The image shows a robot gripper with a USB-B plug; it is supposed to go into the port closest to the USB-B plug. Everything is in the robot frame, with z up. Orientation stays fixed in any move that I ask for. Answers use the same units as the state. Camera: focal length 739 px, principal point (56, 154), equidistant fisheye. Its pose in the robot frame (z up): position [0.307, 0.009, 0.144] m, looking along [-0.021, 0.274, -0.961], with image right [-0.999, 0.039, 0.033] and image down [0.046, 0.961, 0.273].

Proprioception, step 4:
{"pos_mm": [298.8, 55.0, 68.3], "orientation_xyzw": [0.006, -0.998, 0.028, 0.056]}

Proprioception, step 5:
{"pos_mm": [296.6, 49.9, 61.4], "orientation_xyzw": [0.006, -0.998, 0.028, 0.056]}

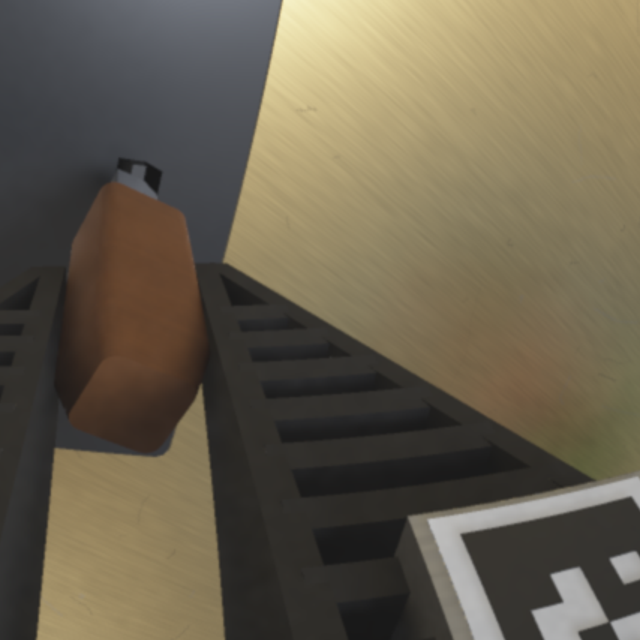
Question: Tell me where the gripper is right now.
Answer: [296.6, 49.9, 61.4]
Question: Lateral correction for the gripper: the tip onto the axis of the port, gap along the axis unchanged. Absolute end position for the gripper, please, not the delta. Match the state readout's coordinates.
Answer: [294.1, 50.3, 61.4]
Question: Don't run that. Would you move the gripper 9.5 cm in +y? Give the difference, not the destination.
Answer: [0.0, 95.0, 0.0]
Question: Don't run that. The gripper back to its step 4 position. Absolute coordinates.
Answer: [298.8, 55.0, 68.3]
